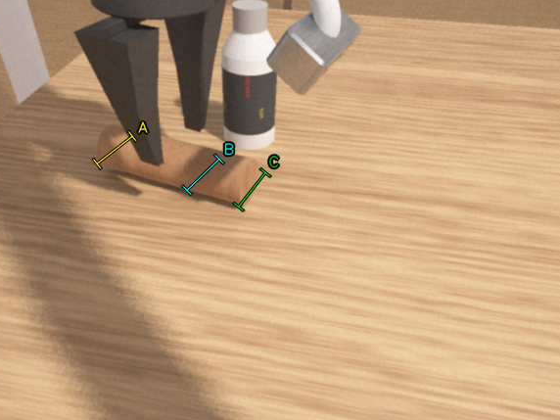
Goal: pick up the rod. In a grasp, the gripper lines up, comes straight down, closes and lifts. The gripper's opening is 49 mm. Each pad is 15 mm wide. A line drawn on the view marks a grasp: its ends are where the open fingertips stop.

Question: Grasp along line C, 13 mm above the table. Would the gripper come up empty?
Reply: No
